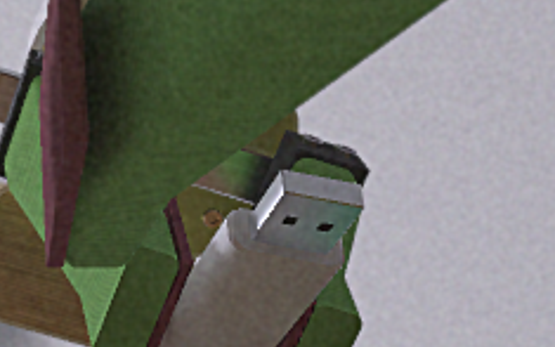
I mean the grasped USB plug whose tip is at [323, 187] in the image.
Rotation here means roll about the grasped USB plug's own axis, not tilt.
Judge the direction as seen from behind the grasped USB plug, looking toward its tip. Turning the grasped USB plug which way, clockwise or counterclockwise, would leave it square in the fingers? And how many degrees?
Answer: counterclockwise, 9 deg
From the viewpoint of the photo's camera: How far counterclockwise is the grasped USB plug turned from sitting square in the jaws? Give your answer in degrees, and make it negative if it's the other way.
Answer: 9
